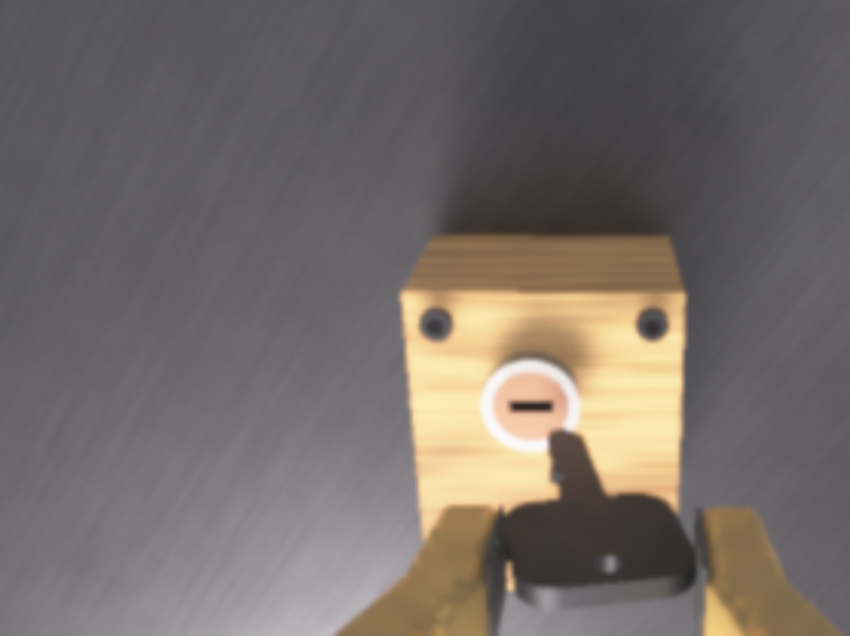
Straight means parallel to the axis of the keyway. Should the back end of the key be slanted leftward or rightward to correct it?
It should be slanted leftward.
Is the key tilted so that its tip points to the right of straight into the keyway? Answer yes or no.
no
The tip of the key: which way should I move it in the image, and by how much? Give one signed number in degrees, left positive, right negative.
-10°
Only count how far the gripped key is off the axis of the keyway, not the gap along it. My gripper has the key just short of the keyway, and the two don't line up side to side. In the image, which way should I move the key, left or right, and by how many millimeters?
Left, 5.1 mm
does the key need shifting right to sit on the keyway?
no
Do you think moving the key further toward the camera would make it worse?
No
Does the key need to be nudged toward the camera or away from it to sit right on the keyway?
Toward it
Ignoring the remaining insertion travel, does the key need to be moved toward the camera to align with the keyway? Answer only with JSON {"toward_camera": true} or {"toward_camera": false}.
{"toward_camera": true}
